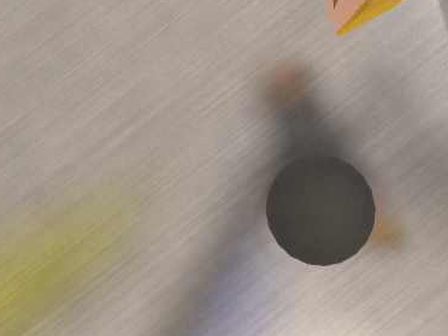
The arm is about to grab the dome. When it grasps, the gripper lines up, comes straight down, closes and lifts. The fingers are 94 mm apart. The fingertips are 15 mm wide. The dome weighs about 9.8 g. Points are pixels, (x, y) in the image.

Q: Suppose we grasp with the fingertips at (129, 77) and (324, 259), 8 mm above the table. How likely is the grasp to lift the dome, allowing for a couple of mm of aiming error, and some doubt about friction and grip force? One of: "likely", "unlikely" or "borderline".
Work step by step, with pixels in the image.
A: Way in: a finger hits the dome at (342, 250).
Answer: unlikely
